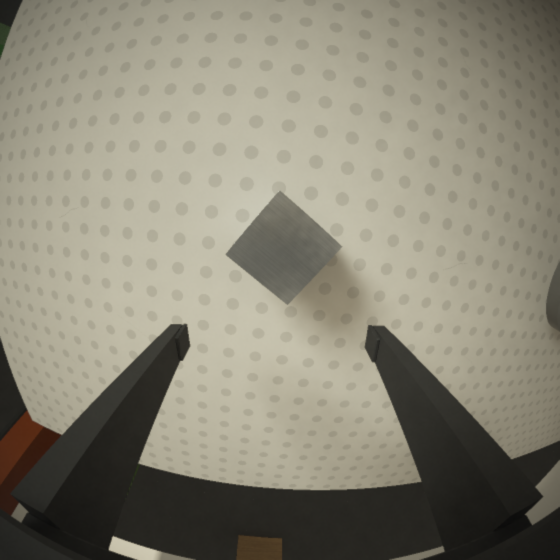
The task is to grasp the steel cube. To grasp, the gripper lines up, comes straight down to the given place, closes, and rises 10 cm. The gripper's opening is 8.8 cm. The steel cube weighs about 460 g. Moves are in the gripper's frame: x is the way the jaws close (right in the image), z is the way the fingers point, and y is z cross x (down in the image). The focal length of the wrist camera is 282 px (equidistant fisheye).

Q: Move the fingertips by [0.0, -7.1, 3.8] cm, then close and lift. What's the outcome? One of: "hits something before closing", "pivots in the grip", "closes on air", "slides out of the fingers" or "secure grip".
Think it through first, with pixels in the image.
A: Open fingertips: [200, 187] and [357, 188]
Their height above the table: 0.9 cm
Way in: clear.
The fingers overlap it by 3.0 cm from their tips.
They meet a corner or a slope.
That's too steep for friction to hold.
Answer: slides out of the fingers

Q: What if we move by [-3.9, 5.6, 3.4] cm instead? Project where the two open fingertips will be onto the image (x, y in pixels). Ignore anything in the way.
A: [162, 377] and [285, 383]

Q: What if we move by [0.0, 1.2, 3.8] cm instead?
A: [208, 322] and [347, 323]
